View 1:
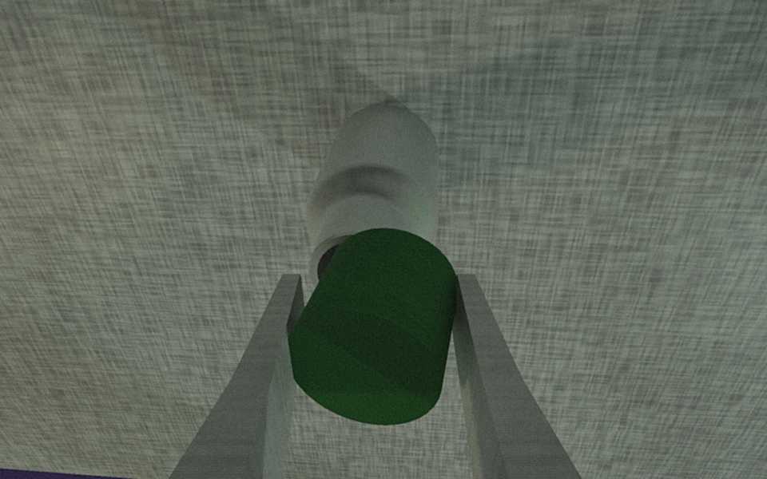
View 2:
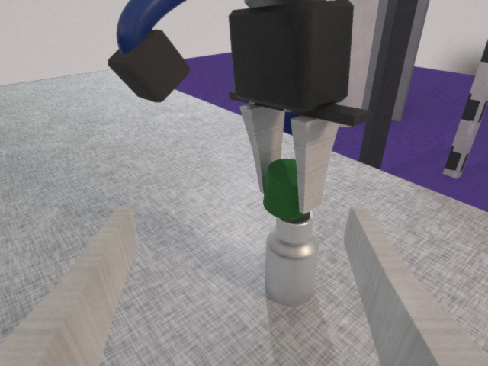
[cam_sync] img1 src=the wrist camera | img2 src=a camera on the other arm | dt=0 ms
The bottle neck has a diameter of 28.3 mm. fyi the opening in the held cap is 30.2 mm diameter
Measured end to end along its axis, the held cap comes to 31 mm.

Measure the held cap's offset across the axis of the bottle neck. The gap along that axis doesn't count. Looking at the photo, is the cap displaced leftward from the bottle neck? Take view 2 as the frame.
Yes

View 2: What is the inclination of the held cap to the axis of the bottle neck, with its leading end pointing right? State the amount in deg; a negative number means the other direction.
-5.9

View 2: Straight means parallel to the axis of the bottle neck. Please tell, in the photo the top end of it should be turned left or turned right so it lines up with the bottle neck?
left

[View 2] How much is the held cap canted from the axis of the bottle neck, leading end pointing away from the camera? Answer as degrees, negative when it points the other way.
+5.2

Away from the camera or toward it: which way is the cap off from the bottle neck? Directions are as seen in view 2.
away

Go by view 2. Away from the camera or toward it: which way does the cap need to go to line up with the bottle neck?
toward
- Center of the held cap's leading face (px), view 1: (392, 282)
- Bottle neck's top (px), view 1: (359, 276)
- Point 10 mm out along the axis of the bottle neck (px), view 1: (353, 300)
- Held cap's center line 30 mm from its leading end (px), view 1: (362, 369)
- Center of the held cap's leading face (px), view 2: (285, 204)
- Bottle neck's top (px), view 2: (295, 213)
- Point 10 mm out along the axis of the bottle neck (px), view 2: (296, 202)
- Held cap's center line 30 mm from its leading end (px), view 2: (291, 172)
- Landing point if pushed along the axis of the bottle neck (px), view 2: (284, 208)
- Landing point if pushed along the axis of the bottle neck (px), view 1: (394, 273)

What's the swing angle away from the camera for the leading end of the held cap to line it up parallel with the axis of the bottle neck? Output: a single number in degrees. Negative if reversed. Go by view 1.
+1.3

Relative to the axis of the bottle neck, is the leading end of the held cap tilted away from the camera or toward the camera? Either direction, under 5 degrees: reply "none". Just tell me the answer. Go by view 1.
none

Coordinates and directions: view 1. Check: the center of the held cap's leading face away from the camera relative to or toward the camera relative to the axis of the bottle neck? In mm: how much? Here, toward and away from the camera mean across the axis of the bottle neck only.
Toward, 3.0 mm

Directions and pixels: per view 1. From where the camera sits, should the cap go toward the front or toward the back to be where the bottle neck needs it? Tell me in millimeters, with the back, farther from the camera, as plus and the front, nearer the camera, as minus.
+3.0 mm
